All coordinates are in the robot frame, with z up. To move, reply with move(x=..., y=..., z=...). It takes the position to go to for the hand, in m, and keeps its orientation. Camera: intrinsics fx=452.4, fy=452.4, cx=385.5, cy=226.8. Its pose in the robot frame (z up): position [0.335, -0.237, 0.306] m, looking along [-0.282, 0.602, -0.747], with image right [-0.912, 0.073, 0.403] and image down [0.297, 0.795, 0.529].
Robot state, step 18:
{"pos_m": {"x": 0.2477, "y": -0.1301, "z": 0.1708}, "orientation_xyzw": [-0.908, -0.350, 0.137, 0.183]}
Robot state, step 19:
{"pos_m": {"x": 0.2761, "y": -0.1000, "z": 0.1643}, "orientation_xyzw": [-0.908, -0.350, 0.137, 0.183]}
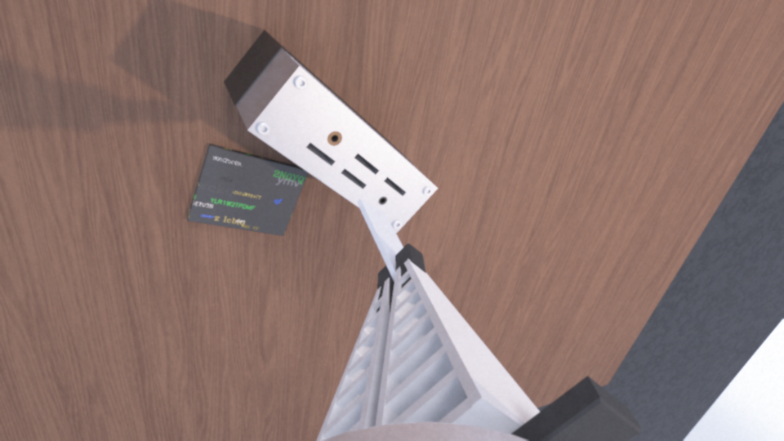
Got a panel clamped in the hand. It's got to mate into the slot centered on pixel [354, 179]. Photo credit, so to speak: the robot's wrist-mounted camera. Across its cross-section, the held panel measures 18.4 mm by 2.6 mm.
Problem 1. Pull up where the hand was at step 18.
{"x": 0.2477, "y": -0.1301, "z": 0.1708}
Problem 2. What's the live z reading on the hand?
0.1643 m
